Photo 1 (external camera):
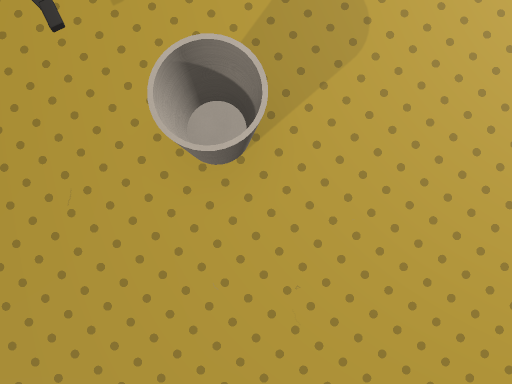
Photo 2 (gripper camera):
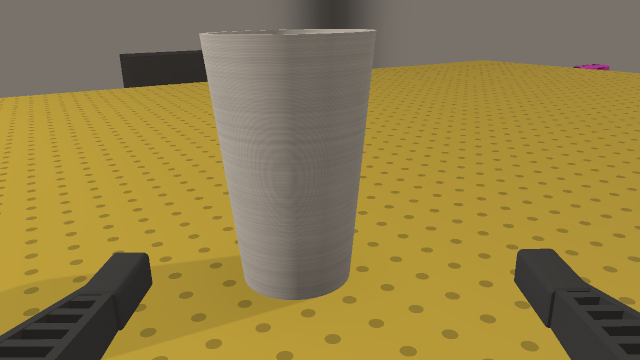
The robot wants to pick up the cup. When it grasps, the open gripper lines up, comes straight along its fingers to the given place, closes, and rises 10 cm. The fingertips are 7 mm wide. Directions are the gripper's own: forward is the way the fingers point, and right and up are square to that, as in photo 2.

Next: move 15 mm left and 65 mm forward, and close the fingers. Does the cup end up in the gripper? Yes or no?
No

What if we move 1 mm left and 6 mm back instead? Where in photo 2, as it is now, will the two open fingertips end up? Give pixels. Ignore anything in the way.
(140, 280) and (521, 277)

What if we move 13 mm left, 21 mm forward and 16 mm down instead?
(138, 281) and (442, 278)
